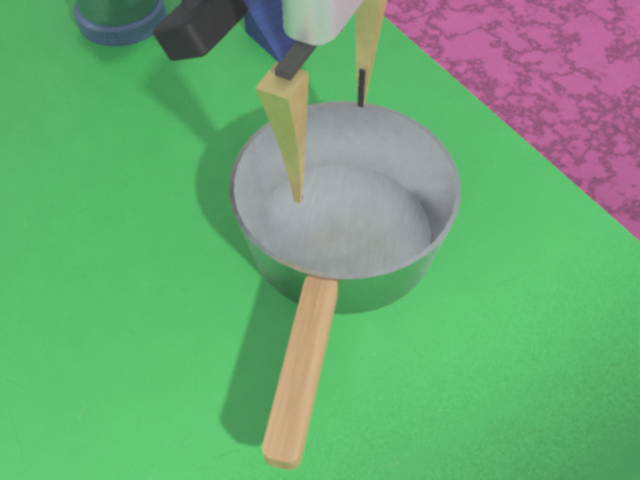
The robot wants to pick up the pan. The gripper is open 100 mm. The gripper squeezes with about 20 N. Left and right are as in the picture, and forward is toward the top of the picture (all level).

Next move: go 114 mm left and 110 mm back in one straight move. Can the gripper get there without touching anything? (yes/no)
yes
